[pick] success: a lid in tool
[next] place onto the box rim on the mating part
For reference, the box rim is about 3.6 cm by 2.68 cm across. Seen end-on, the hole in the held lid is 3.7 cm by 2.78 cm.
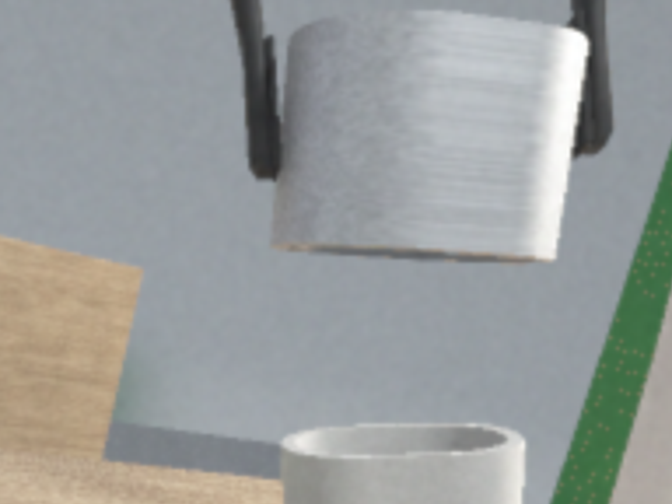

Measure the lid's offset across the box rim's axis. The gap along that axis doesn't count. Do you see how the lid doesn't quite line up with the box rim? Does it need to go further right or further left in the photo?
It needs to go further left.

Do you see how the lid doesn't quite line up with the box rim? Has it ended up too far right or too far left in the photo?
It's ended up too far right.

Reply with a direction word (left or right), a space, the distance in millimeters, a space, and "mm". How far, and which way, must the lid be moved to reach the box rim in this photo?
left 1 mm

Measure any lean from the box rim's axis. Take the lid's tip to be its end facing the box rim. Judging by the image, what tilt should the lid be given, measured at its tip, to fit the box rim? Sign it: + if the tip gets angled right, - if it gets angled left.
6°

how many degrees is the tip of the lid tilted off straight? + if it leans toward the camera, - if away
+3°

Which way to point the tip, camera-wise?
Away from the camera.

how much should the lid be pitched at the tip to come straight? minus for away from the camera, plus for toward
-3°
